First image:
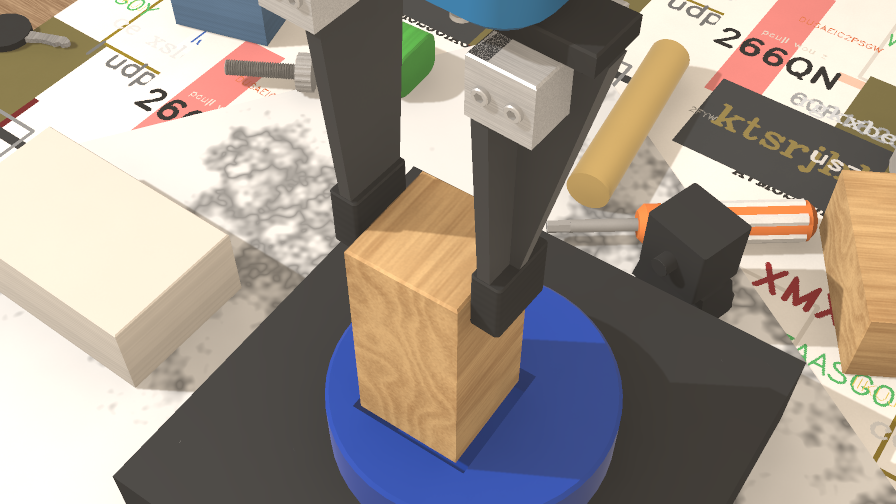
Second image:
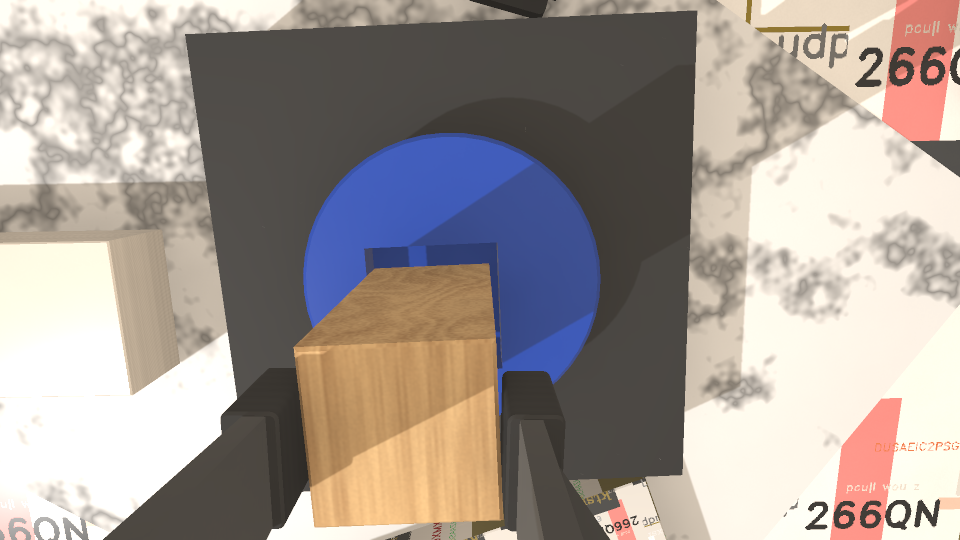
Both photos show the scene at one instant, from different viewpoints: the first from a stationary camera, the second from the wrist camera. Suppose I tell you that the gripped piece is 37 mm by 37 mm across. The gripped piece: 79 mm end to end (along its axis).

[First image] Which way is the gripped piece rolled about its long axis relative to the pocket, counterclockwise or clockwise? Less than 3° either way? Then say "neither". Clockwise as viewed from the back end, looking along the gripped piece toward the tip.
neither
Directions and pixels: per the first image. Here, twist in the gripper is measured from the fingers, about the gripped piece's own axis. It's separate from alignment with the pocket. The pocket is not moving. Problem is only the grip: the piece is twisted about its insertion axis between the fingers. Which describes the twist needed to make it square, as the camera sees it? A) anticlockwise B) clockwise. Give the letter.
B
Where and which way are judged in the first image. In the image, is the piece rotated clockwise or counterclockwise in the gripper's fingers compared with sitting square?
counterclockwise
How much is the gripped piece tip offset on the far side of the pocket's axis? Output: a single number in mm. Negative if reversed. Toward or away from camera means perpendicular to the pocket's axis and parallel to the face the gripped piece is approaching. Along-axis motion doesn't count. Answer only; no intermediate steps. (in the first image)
-2.6
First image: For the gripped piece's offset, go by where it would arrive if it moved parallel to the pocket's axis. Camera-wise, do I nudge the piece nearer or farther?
farther
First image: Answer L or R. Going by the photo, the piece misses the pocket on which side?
L
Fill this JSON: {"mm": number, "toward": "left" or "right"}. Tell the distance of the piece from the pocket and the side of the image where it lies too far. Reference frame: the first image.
{"mm": 1.6, "toward": "left"}
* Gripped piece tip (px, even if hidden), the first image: (440, 394)
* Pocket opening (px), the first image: (445, 391)
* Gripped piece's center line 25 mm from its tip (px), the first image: (440, 350)
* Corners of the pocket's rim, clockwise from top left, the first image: (429, 316), (536, 376), (463, 473), (352, 406)
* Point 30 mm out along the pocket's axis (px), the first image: (445, 339)
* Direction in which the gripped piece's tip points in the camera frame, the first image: [0.00, 0.64, 0.77]
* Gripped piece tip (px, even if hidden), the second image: (435, 320)
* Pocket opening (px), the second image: (434, 309)
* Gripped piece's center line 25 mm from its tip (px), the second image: (428, 345)
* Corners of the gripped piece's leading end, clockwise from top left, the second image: (377, 270), (486, 265), (491, 369), (386, 373)
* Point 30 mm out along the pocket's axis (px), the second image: (426, 338)
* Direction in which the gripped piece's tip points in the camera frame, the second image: [0.00, -0.19, 0.98]
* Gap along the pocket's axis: 2.2 mm
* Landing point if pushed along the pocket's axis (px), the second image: (435, 318)
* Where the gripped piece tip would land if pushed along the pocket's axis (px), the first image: (440, 397)
